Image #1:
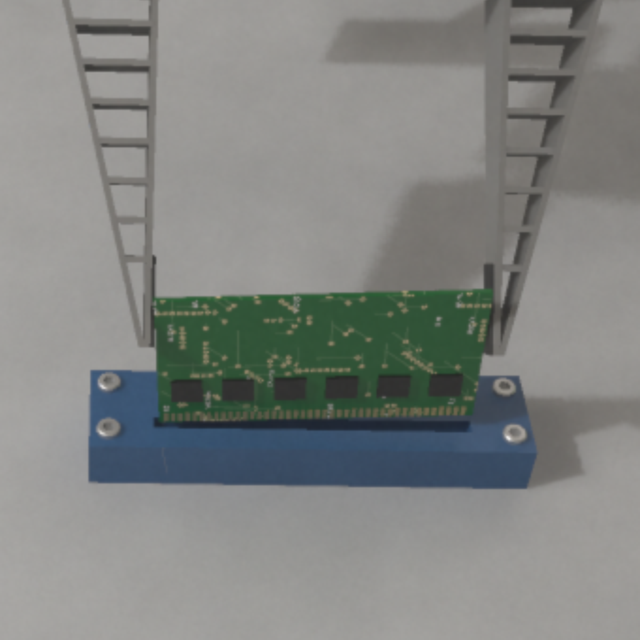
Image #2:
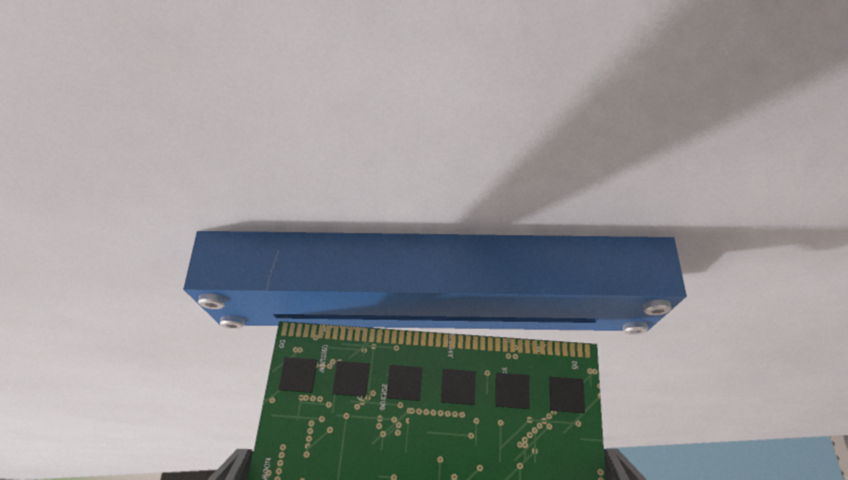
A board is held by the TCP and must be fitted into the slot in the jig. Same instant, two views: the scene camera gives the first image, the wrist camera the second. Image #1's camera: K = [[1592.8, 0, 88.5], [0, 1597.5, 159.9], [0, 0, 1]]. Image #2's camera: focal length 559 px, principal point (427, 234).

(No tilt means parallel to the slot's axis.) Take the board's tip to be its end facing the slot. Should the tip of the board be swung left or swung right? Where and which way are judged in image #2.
It should be swung left.
